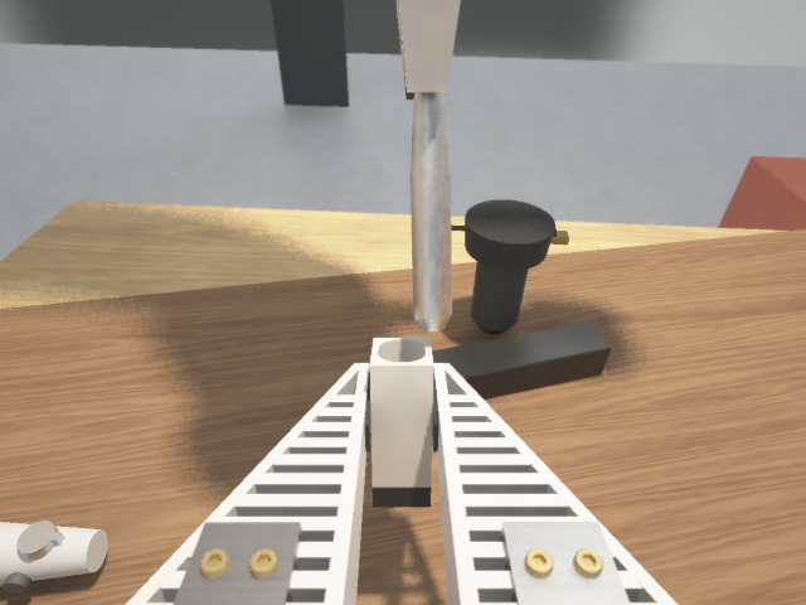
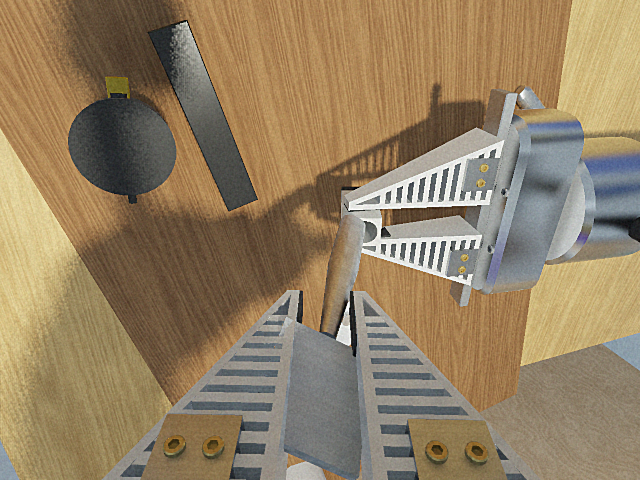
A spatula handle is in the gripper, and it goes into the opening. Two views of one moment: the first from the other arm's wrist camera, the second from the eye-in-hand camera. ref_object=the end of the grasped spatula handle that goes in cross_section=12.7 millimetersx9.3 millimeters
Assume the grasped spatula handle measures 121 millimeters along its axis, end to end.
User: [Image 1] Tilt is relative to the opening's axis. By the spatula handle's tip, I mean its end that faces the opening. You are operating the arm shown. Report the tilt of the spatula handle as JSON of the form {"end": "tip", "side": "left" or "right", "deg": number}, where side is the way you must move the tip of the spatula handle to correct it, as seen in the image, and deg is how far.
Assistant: {"end": "tip", "side": "left", "deg": 2}
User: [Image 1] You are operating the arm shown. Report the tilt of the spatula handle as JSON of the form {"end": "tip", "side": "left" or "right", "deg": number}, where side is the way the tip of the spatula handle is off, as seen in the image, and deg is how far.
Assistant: {"end": "tip", "side": "right", "deg": 2}
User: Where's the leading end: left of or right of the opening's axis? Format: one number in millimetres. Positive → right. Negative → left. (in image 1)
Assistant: 8.4
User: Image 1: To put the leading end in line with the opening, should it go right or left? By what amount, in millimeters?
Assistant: left, 8.4 mm
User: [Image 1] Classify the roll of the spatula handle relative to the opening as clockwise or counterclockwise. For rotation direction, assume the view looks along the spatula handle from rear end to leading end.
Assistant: clockwise
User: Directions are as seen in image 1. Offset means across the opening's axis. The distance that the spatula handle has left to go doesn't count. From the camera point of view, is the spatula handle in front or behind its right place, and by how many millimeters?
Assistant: Behind, 5.1 mm
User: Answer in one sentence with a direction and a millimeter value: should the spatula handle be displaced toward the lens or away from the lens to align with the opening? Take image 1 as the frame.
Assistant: It should be displaced 5.1 mm toward the lens.
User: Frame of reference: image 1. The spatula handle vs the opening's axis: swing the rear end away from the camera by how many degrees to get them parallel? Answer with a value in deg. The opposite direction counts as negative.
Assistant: -9
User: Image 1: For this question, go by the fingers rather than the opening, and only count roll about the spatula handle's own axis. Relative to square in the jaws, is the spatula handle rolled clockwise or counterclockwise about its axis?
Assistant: clockwise
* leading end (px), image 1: (433, 329)
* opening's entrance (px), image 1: (401, 350)
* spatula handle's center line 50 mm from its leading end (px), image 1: (429, 139)
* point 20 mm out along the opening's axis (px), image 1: (401, 277)
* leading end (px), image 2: (353, 220)
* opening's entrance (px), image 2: (361, 232)
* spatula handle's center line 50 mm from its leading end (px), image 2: (340, 281)
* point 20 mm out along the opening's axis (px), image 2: (364, 252)
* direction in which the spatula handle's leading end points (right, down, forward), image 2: [0.18, -0.52, 0.84]
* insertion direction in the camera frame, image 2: [0.02, -0.50, 0.86]
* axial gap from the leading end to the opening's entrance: 4.3 mm
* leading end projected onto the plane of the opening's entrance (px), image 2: (353, 216)
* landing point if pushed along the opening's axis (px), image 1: (432, 343)
